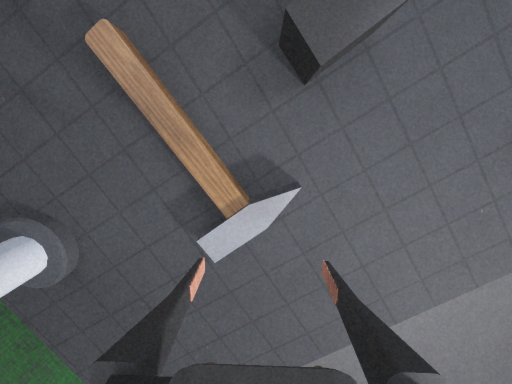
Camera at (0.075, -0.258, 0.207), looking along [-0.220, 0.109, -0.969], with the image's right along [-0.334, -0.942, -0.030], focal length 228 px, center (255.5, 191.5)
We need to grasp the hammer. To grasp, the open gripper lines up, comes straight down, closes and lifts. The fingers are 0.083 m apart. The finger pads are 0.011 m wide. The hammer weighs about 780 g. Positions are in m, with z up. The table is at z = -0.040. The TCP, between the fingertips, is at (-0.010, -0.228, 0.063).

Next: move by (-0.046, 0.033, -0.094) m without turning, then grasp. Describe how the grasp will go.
The fingers miss it, and close on air.
